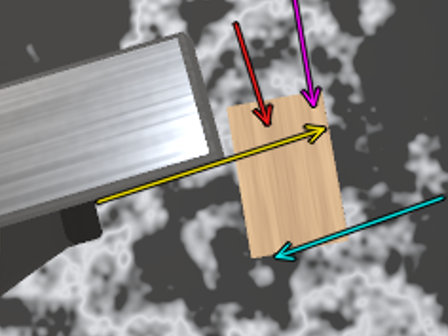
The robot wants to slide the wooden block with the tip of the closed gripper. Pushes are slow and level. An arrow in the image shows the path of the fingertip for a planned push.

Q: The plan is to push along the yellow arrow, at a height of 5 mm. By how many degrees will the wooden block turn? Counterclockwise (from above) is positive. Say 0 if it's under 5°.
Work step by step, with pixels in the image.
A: The push goes from (97, 201) to (323, 129).
In the image, it goes mostly right.
The center of mass is at (289, 174).
The push's line passes above the center of mass.
Pushing right, above the center of mass, turns it clockwise.
Answer: -58
